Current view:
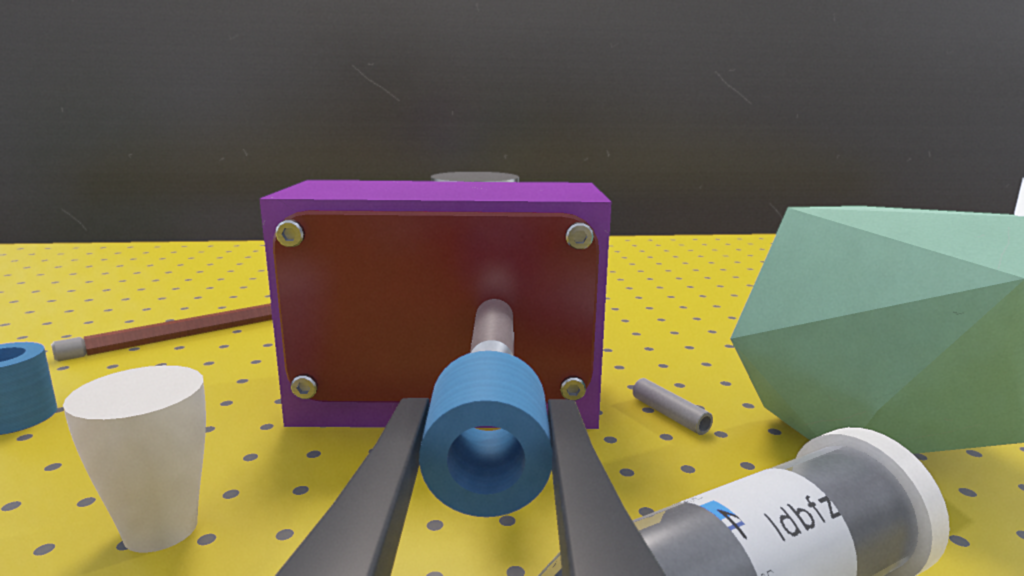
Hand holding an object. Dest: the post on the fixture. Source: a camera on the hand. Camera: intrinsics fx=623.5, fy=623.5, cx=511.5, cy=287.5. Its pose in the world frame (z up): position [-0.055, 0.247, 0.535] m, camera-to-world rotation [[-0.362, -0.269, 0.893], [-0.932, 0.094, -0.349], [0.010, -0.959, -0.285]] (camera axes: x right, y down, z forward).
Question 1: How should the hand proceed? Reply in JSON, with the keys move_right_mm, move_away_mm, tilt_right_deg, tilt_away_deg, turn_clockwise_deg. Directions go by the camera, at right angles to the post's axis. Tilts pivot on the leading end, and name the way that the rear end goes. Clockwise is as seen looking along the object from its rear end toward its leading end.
{"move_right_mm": 0.0, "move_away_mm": 0.4, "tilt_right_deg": -1, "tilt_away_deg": -1, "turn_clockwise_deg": 0}
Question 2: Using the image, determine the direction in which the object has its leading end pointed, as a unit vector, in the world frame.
[0.94, -0.35, 0.01]
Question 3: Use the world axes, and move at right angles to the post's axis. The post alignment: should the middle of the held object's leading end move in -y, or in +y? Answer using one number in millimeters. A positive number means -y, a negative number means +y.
0
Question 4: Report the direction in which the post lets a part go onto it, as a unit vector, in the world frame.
[0.93, -0.36, 0.00]
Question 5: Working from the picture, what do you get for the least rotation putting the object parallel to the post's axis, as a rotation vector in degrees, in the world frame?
[0, 1, -1]
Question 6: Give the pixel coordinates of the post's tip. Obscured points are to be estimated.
(491, 364)
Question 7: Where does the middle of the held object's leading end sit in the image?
(488, 401)
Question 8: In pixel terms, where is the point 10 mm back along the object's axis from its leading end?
(487, 429)
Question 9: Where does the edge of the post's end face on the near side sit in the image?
(492, 352)
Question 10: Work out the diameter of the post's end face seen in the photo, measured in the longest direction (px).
26
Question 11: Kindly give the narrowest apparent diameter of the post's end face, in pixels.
24
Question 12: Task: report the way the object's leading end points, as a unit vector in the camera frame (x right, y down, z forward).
[-0.02, -0.29, 0.96]
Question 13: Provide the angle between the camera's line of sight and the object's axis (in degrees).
27
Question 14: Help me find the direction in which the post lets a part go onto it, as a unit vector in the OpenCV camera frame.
[-0.01, -0.28, 0.96]
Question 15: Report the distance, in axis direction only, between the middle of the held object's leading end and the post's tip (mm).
18
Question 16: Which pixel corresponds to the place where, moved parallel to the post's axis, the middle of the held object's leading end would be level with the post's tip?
(491, 363)
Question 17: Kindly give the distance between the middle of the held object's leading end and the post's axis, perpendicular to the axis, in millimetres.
0
